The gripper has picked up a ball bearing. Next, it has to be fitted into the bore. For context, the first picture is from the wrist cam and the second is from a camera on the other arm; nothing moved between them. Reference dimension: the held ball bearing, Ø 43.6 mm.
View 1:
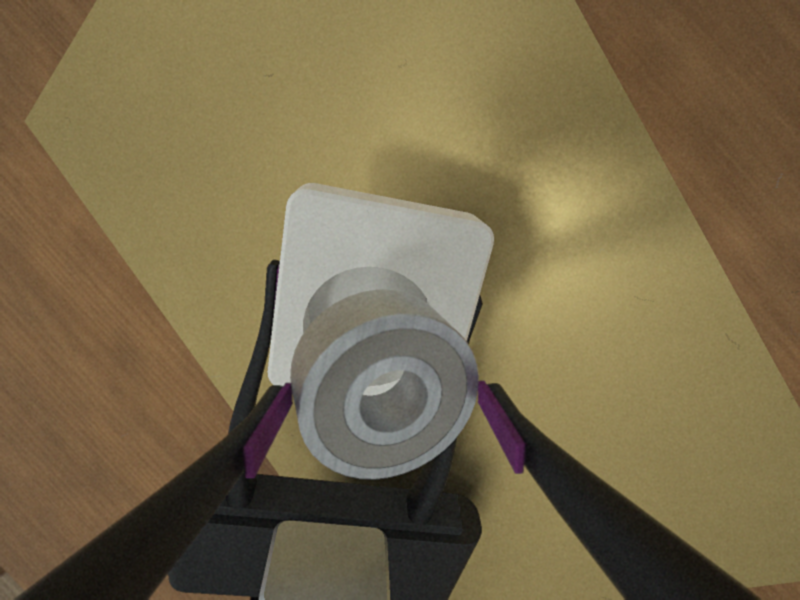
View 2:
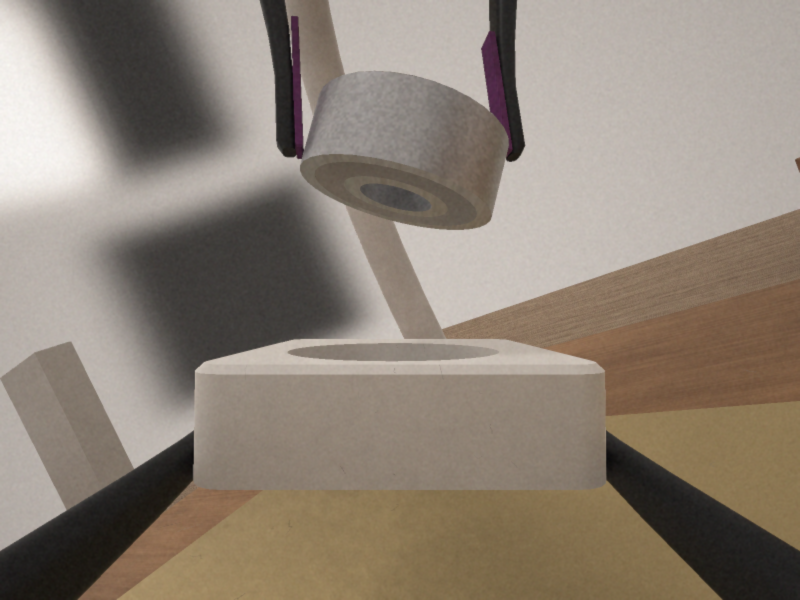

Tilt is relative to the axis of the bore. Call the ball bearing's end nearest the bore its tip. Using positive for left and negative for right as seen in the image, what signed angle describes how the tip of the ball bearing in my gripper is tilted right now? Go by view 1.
14°
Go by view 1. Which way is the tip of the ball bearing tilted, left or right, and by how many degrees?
Left, 14 degrees
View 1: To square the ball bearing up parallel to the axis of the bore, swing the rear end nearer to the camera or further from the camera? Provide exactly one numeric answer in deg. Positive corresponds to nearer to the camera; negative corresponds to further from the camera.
1
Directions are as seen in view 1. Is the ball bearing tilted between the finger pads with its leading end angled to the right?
no
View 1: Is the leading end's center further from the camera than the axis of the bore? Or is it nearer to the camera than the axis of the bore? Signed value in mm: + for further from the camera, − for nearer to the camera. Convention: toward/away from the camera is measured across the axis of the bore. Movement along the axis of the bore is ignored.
-4.3
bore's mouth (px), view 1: (369, 329)
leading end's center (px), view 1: (375, 367)
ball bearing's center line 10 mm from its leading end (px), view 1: (386, 387)
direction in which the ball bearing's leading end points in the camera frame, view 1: [-0.32, -0.35, 0.88]
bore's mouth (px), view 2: (393, 350)
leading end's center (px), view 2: (395, 198)
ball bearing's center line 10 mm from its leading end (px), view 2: (406, 156)
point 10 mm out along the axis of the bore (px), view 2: (393, 303)
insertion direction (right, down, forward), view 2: [0.00, 1.00, -0.03]
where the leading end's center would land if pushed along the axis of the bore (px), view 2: (395, 348)
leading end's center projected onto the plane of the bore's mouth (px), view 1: (372, 317)
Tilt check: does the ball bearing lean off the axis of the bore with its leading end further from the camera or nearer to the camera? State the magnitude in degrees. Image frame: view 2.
2° nearer
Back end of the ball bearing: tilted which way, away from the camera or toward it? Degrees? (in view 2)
Away from the camera, 2°
